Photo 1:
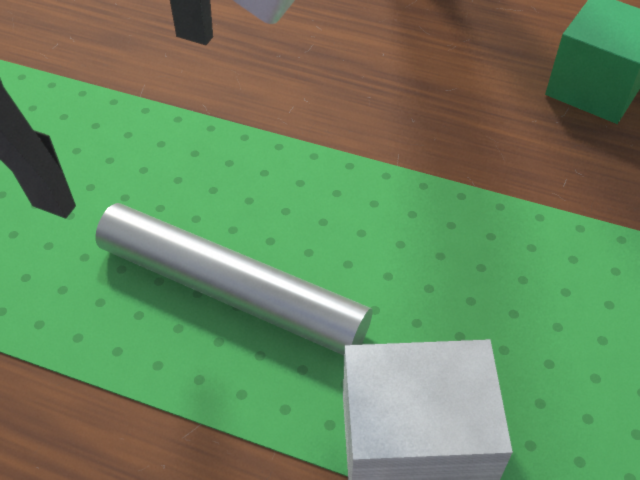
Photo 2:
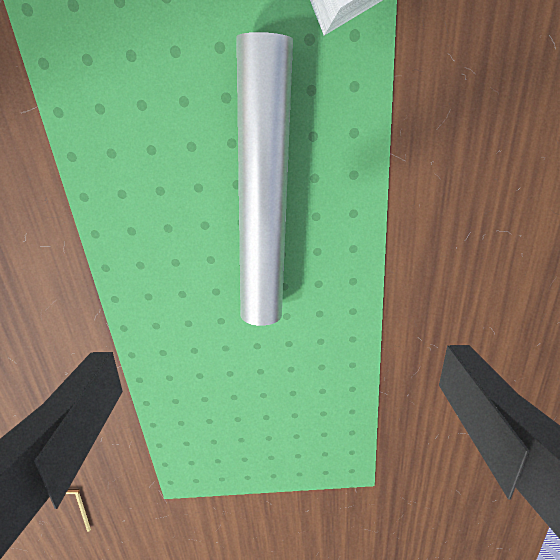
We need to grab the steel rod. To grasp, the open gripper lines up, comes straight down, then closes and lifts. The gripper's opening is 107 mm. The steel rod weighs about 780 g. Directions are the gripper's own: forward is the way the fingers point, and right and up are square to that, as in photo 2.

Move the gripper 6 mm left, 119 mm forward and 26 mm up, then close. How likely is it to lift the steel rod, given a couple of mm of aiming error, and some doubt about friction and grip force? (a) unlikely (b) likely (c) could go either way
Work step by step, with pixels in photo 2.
Open fingertips: (178, 209) and (356, 206)
Their height above the table: 13 mm
Way in: clear.
The fingers overlap it by 15 mm from their tips.
Width at the pads: 28 mm
Once gripped, the pads press on it head-on.
Weight: about 780 g
Center of mass: (262, 197), 6 mm horizontally from the middle of where it's gripped
The pads can hold that.
Answer: b

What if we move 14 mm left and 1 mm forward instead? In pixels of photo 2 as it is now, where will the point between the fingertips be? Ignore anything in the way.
(239, 368)

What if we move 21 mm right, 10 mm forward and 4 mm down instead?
(339, 360)
